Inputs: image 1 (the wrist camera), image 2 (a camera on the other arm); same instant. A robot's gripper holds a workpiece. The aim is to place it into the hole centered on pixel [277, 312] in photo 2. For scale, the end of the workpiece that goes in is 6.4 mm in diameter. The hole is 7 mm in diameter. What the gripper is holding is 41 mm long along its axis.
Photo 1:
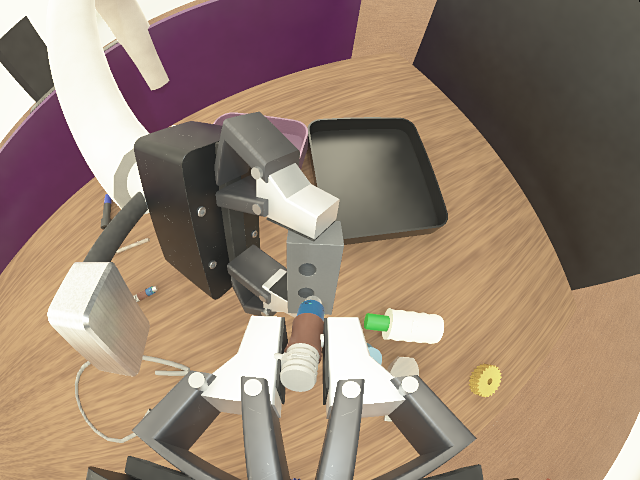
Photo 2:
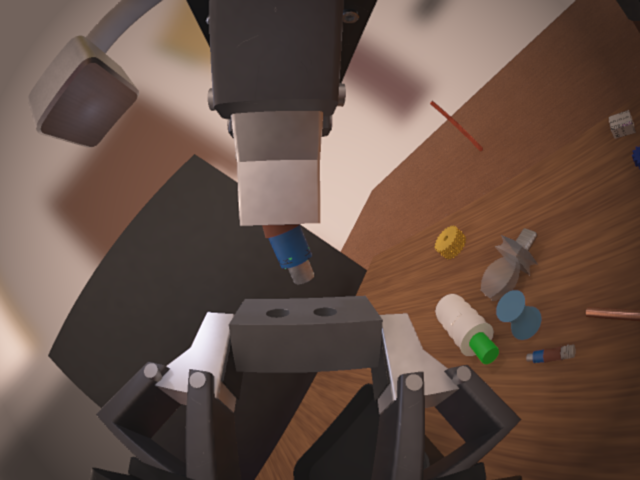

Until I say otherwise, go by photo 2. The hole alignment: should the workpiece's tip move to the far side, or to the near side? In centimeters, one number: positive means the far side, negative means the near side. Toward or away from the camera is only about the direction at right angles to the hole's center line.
-0.22
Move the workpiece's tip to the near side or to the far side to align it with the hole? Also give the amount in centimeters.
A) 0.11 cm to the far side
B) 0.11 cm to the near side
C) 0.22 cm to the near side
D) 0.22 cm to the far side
C
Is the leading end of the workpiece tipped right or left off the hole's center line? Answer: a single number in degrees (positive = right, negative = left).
+21
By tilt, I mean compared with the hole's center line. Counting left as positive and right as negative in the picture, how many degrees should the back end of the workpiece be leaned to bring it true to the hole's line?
-21°
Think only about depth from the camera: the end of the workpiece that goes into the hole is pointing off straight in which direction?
Away from the camera
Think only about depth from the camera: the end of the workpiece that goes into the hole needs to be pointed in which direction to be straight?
Toward the camera
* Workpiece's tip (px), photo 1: [313, 302]
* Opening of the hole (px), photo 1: [307, 269]
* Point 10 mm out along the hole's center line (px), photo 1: [306, 289]
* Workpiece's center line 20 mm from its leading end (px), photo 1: [307, 333]
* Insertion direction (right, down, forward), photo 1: [0.00, -0.63, 0.78]
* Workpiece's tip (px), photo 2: [304, 278]
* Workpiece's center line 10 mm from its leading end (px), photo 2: [291, 248]
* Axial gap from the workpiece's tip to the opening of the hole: 0.95 cm
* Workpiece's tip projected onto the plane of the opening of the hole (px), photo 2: [305, 308]
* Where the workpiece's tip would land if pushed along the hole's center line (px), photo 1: [313, 284]
